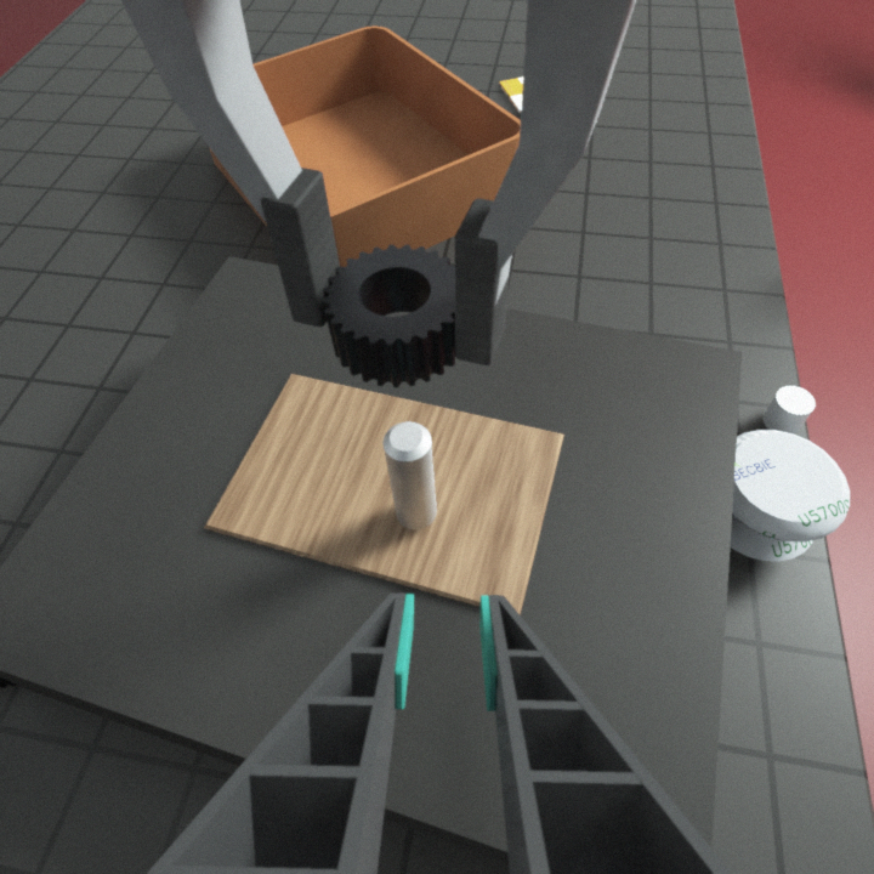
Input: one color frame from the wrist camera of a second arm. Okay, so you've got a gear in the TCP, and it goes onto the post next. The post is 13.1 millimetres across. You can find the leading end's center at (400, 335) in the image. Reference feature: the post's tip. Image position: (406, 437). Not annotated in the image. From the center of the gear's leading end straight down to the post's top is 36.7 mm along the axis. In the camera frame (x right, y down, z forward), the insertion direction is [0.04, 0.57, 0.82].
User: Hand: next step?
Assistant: Shift the gear 1.7 mm left and 1.7 mm toward the camera. Then push it straight on.
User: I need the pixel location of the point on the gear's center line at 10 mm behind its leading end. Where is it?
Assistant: (396, 302)
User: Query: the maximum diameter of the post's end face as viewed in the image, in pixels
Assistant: 34
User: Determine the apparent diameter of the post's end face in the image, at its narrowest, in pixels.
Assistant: 27
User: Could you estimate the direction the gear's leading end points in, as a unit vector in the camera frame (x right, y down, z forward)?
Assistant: [0.04, 0.58, 0.81]
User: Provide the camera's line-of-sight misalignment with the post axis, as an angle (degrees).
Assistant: 35
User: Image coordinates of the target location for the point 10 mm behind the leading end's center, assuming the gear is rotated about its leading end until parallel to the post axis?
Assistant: (396, 302)
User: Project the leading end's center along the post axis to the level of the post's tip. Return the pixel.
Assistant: (411, 431)
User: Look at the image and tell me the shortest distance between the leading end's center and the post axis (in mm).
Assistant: 2.4
